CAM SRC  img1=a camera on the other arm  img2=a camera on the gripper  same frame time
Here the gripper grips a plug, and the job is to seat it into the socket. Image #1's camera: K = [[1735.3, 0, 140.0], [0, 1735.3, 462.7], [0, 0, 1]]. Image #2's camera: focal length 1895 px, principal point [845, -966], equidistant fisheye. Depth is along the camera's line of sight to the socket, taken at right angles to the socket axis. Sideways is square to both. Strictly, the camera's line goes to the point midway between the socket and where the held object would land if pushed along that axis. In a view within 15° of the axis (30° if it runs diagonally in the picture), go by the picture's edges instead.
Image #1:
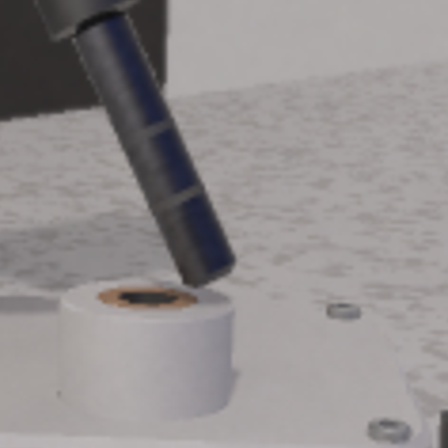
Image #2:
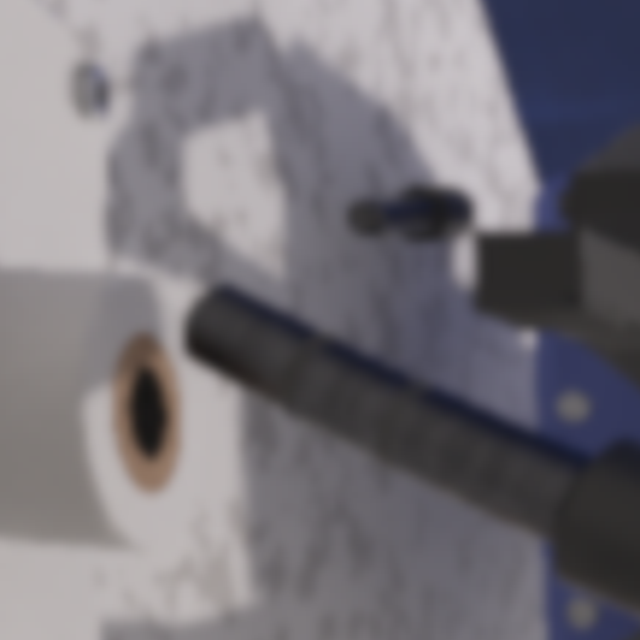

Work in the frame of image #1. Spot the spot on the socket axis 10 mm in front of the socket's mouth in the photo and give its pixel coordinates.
[151, 207]
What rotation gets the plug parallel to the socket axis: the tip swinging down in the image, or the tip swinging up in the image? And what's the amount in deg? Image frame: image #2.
25° down
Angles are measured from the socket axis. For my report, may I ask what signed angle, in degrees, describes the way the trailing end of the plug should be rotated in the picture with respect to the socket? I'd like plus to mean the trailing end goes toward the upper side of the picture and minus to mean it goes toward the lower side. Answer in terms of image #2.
+25°
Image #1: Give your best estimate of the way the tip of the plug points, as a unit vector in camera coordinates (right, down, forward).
[0.42, 0.90, 0.14]
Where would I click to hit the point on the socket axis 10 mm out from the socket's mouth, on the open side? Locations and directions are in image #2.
[294, 417]
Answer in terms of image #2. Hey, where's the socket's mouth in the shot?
[148, 413]
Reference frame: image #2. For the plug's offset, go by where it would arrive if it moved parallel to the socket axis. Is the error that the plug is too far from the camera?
Yes
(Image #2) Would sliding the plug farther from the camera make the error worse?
Yes
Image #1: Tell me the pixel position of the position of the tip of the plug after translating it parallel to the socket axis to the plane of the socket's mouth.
[212, 305]
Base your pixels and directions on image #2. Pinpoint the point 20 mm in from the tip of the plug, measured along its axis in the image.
[454, 446]
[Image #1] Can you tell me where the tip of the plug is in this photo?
[214, 280]
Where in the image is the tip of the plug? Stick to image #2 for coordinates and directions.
[203, 317]
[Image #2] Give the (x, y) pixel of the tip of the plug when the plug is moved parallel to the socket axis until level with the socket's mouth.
[164, 316]
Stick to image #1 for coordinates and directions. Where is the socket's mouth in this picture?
[147, 298]
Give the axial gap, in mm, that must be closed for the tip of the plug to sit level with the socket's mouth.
3 mm
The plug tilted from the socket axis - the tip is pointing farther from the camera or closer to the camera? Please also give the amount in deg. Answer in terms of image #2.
13° farther
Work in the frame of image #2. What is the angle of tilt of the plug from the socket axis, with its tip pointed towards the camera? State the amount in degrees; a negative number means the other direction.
-13
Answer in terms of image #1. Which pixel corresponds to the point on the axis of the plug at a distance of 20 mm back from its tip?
[136, 107]
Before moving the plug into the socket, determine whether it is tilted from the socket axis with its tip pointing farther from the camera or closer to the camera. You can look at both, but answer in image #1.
Closer
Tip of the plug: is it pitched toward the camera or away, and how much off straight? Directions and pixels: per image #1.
Toward, 9°
